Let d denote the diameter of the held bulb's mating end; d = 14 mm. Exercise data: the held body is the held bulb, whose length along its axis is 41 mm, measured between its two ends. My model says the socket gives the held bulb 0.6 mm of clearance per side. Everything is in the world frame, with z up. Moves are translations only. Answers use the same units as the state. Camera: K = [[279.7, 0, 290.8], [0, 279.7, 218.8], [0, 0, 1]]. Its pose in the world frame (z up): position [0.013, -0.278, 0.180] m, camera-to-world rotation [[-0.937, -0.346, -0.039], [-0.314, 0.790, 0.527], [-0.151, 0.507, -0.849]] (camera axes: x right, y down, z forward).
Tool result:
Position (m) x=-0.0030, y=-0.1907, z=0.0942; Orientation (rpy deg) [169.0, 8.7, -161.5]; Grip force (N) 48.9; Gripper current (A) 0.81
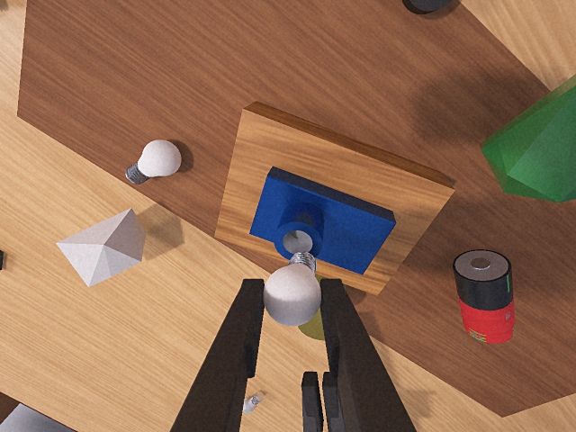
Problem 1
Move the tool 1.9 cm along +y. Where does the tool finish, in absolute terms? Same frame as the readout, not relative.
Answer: x=-0.0030, y=-0.1717, z=0.0942
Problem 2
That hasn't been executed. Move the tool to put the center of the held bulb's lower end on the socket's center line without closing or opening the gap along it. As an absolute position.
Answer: x=0.0035, y=-0.1981, z=0.0942
